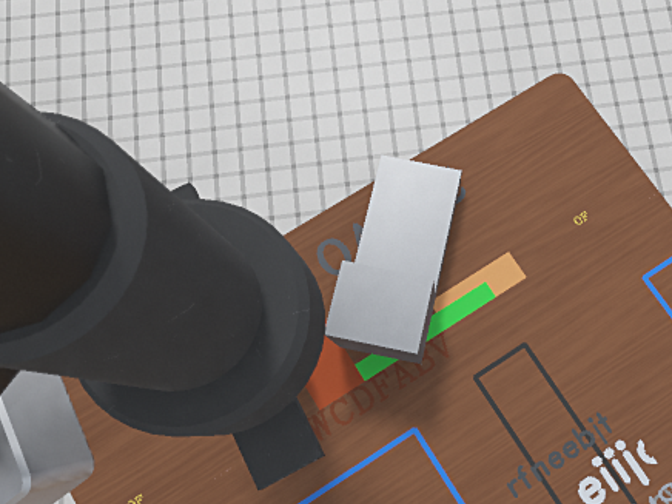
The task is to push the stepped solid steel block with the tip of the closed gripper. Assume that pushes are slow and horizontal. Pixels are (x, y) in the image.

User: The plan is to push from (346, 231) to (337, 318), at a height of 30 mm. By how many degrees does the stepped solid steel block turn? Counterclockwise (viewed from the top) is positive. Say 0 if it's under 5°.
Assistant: 35
